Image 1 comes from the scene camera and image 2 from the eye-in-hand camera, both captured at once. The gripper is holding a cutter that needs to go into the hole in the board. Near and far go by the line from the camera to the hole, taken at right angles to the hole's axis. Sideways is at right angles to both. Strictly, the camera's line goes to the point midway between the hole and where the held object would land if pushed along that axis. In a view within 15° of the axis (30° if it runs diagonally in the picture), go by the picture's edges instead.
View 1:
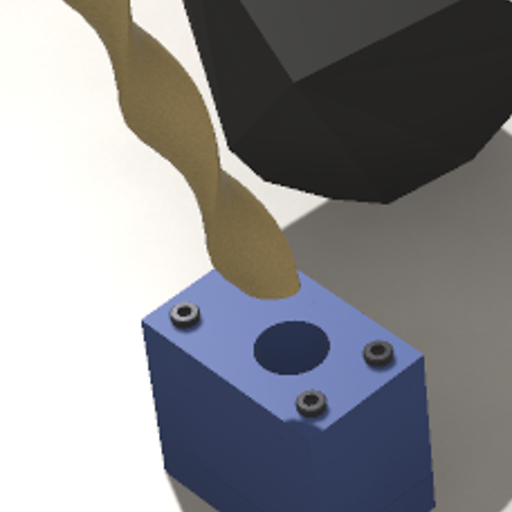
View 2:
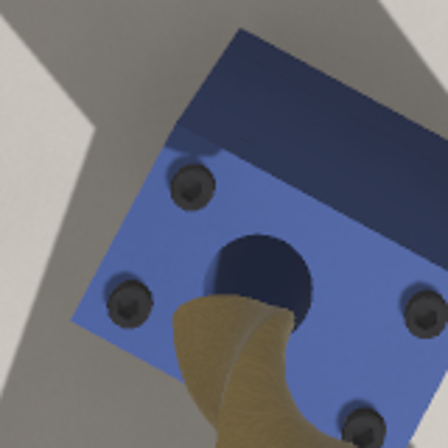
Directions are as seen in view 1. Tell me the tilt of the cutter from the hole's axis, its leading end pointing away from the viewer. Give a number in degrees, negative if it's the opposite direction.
-6
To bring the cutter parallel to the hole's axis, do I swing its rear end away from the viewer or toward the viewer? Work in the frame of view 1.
Toward
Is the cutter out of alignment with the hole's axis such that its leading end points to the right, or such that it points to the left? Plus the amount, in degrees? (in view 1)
19° right
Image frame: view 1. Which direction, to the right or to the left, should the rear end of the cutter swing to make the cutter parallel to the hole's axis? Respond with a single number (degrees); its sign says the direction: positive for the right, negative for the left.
19
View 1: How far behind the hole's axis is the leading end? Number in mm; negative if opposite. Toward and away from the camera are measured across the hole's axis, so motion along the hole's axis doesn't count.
-4.1
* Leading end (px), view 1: [270, 287]
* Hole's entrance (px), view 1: [291, 347]
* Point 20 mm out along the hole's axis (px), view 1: [282, 265]
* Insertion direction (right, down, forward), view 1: [0.00, 0.74, 0.68]
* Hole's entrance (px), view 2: [257, 289]
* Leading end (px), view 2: [229, 322]
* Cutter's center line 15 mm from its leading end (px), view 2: [252, 379]
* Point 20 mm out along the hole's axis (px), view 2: [223, 369]
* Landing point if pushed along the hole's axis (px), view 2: [261, 250]
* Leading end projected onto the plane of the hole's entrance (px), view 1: [280, 366]
